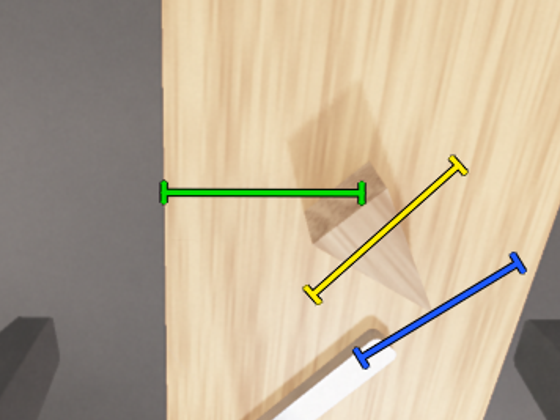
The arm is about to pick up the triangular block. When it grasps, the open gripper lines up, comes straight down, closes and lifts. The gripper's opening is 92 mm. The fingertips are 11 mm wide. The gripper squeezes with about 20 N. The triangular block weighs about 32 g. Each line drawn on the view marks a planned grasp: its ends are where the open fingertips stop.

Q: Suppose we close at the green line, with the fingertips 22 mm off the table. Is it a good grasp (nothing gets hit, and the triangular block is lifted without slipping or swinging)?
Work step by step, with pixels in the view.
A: Open fingertips: (163, 192) and (361, 193)
Way in: a finger hits the triangular block at (378, 215).
Answer: No.
